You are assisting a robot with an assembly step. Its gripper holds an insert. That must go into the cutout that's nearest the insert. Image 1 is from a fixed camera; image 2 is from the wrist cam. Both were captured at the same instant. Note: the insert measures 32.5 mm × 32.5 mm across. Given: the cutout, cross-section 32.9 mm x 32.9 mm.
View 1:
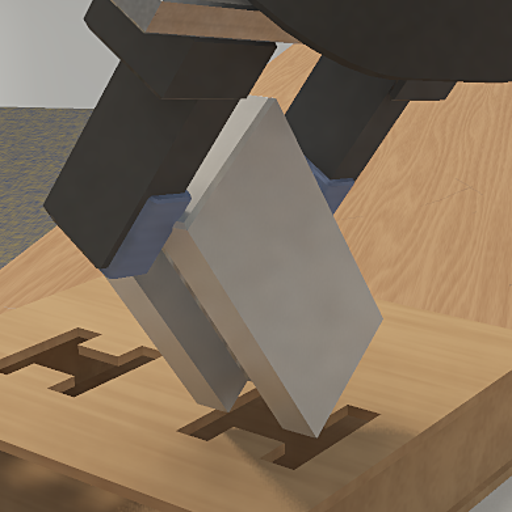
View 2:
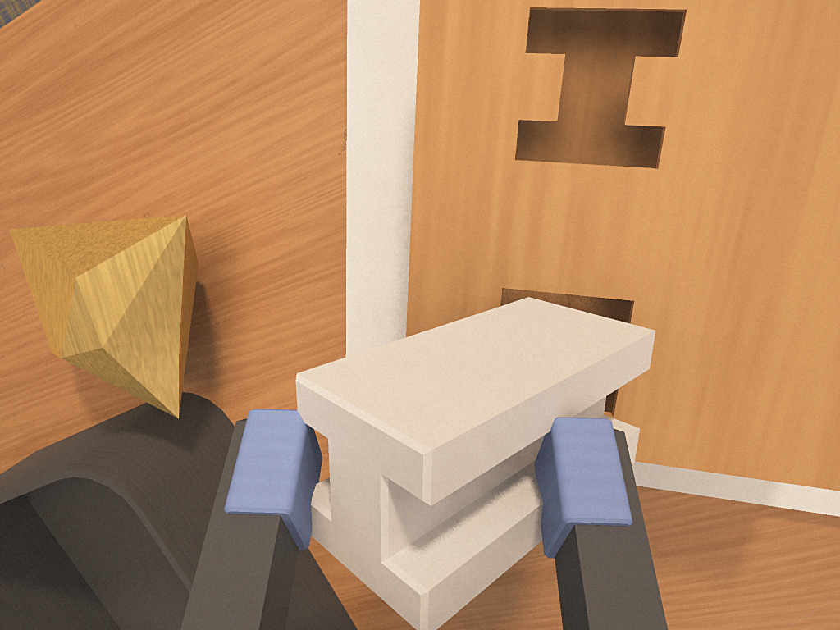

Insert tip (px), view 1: (291, 363)
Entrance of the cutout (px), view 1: (279, 422)
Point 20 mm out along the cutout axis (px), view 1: (277, 340)
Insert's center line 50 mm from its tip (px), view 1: (203, 217)
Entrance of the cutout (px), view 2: (558, 353)
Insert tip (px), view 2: (581, 375)
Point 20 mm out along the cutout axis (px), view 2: (561, 386)
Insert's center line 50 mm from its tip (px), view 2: (438, 453)
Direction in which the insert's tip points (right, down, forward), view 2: [0.72, -0.21, 0.67]
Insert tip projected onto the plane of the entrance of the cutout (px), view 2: (577, 355)
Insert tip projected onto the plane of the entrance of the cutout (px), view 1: (292, 414)
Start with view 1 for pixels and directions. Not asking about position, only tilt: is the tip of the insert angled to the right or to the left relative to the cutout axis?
Right
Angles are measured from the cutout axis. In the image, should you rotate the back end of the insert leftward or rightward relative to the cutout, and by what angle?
Rightward, 19°
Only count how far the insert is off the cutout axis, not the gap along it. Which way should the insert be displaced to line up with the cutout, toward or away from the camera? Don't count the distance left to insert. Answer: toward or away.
toward
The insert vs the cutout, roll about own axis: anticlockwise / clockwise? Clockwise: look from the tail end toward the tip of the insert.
Anticlockwise
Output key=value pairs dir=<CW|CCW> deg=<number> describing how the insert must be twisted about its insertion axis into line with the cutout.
dir=CW deg=2
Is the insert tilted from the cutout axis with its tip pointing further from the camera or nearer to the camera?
Further
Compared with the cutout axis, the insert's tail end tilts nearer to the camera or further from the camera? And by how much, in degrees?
Nearer, 29°
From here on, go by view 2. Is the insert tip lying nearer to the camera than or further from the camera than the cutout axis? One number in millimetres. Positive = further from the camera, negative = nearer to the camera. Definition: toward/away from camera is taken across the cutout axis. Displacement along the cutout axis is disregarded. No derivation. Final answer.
1.1
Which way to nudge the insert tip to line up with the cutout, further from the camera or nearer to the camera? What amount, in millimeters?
Nearer, 1.1 mm
